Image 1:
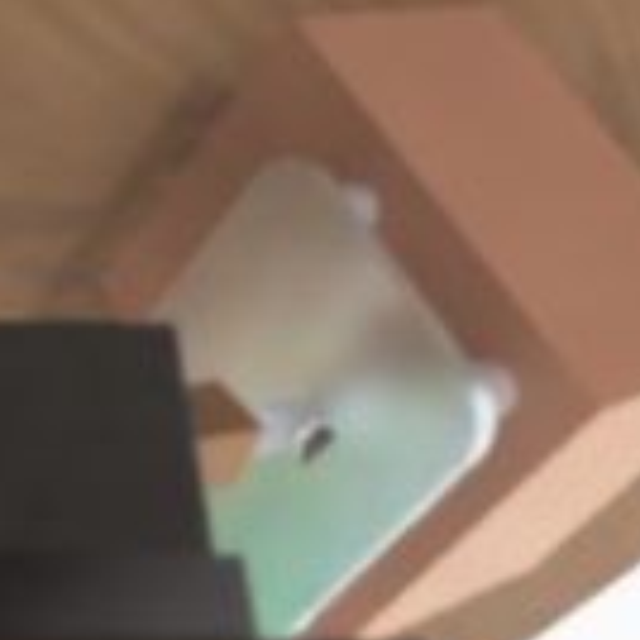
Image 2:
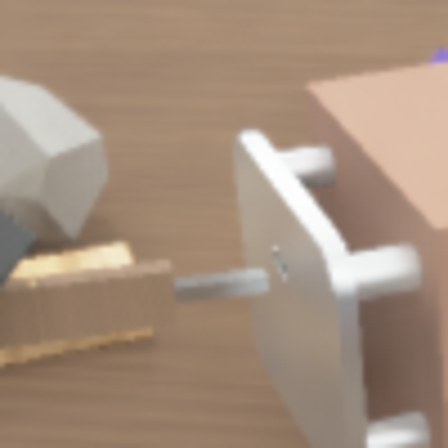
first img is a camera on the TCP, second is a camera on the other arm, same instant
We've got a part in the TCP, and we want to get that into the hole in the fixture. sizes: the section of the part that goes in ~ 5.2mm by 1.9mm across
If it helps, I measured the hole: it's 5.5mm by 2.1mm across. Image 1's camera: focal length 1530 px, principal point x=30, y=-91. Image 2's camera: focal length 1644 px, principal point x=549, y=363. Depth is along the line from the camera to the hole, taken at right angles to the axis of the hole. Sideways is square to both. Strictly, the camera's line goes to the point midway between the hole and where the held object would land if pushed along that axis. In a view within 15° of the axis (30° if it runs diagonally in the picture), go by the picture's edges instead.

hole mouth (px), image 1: x=313, y=441
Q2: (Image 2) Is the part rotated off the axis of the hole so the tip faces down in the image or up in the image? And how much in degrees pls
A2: down, 4°
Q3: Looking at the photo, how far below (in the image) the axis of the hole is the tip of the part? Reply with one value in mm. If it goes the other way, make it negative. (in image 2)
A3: 1.5
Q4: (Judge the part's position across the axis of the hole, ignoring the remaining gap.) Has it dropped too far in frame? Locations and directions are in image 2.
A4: Yes
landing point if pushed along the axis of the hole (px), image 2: x=280, y=277
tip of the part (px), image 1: x=293, y=420
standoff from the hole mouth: 1.7 mm
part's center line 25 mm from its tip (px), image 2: x=44, y=308
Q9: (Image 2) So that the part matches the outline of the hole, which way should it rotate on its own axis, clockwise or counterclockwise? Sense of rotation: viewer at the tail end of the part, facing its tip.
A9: clockwise
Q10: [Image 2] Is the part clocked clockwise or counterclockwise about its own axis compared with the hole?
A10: counterclockwise
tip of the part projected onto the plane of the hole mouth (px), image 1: x=305, y=416
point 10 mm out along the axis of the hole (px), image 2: x=195, y=281
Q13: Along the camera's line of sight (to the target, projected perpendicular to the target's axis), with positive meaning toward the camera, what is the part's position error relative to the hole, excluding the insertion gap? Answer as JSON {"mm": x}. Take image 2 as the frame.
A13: {"mm": -1.8}
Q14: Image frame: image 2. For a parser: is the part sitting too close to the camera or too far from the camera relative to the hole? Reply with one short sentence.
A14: It is too far from the camera.
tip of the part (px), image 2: x=266, y=280
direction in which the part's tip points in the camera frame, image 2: [0.97, -0.14, 0.21]
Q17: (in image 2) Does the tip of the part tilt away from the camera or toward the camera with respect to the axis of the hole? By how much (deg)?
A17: toward, 9°
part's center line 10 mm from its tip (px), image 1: x=229, y=431
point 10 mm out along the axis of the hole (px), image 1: x=240, y=464
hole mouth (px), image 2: x=281, y=264
